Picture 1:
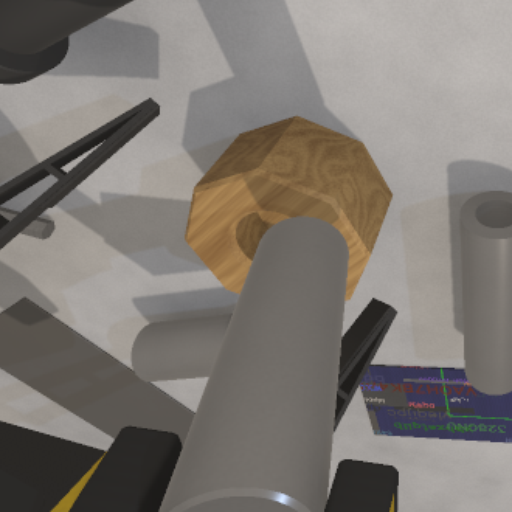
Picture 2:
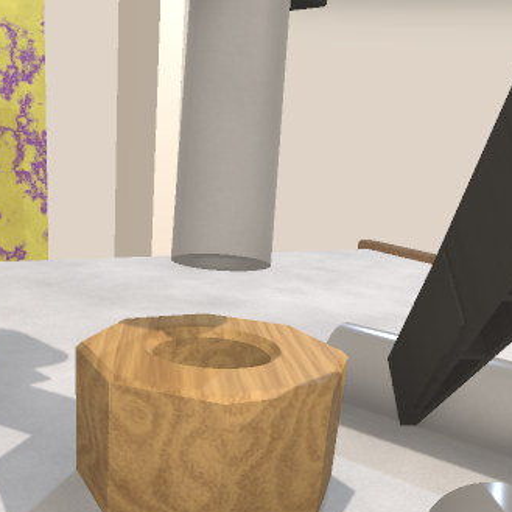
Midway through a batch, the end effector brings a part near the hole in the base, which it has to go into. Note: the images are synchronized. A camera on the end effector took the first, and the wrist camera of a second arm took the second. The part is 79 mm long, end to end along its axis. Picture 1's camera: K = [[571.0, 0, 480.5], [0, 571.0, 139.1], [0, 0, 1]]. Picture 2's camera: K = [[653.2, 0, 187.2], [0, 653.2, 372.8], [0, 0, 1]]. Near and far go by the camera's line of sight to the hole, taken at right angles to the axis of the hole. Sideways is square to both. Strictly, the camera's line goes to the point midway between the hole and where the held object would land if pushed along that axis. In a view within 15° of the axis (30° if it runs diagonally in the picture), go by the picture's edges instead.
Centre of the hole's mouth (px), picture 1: [274, 248]
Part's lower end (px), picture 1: [303, 255]
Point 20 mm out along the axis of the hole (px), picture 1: [245, 298]
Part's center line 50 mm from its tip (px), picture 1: [271, 396]
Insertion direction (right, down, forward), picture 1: [0.10, -0.54, 0.84]
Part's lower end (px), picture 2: [220, 263]
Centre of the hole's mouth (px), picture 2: [211, 345]
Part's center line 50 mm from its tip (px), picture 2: [235, 54]
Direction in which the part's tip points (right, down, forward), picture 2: [-0.07, 1.00, 0.01]
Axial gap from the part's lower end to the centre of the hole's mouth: 14.4 mm
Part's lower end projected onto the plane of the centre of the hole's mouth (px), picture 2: [216, 321]
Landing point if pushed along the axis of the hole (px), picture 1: [321, 220]
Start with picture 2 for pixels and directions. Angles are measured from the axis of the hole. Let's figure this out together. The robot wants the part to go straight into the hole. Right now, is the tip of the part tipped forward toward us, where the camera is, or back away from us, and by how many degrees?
Forward toward us, 19.3 degrees.
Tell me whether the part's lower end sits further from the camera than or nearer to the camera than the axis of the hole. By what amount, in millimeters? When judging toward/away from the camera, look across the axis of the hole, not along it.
Further, 20.8 mm
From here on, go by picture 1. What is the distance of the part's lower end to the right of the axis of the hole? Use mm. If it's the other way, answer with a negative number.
8.3
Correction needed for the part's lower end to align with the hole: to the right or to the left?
Left
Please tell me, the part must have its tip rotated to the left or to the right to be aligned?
To the right.
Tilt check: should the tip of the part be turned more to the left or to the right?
right
